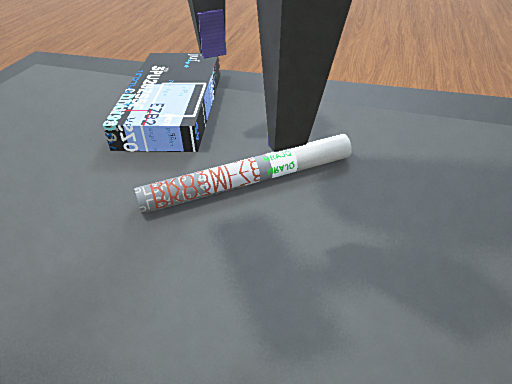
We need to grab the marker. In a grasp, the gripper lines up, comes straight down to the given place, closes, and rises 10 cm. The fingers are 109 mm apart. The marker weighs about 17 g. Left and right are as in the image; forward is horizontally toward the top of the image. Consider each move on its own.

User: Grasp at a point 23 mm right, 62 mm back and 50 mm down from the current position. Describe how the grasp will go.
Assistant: A finger hits the marker on the way in.

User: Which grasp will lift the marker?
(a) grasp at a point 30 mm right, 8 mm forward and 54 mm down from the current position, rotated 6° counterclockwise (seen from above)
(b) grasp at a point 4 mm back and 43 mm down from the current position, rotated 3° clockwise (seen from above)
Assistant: (a)

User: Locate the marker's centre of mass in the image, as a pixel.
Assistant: [249, 171]

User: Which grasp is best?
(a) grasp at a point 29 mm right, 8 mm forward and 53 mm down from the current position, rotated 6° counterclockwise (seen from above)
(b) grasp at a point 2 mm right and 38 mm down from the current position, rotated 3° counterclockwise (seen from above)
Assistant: (a)

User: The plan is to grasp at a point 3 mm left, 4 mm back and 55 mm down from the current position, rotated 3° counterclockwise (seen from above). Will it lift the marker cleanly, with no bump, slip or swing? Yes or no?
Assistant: No
